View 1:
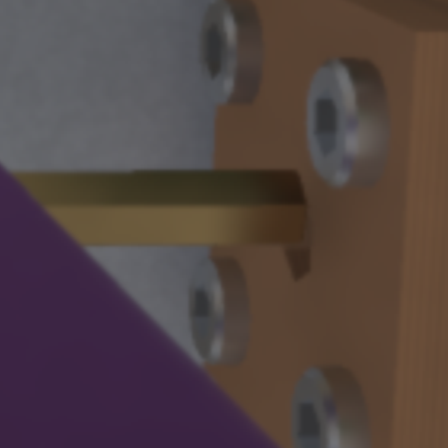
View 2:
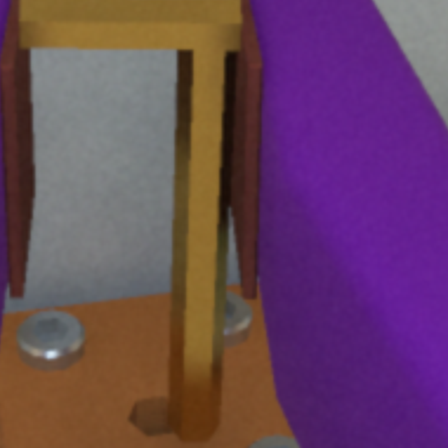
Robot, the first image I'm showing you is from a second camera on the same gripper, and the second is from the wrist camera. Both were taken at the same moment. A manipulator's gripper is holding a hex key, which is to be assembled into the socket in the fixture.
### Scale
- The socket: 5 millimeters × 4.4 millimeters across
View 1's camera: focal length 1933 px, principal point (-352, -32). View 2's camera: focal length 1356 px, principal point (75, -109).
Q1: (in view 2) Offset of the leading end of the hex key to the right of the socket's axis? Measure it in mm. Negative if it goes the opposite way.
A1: 3
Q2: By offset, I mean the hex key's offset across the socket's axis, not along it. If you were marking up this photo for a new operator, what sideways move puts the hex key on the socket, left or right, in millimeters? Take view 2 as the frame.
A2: Left, 3 mm
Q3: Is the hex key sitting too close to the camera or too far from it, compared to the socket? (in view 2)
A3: Too close
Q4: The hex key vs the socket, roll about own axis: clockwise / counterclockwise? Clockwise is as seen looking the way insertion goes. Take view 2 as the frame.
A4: Clockwise
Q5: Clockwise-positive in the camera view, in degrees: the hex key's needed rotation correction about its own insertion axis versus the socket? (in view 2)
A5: -12°
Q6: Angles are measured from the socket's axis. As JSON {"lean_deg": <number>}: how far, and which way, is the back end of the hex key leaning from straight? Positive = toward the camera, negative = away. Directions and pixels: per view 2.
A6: {"lean_deg": 2}
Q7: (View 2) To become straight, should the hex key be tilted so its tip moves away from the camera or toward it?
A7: It should be tilted so its tip moves toward the camera.
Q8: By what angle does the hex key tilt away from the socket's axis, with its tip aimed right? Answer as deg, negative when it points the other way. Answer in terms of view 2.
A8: -1
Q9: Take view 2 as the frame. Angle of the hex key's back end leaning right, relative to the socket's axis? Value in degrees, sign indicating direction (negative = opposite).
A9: 1
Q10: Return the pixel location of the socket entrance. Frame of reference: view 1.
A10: (297, 237)
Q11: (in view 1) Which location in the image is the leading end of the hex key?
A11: (294, 207)
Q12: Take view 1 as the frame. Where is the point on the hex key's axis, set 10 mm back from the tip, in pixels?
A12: (104, 208)
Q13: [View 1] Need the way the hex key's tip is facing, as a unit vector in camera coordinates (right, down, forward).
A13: [1.00, 0.00, 0.04]
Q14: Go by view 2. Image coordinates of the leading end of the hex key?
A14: (193, 426)
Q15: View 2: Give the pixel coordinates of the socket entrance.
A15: (156, 415)
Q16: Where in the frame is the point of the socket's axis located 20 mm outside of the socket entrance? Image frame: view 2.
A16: (157, 220)
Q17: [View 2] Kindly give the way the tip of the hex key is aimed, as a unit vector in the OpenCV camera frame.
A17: [0.01, 0.91, 0.41]
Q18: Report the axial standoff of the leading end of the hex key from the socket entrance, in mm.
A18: 1
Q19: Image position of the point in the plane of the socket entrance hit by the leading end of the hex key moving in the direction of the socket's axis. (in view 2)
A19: (193, 438)
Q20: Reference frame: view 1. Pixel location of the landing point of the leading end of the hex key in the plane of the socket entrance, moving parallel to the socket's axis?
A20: (319, 207)
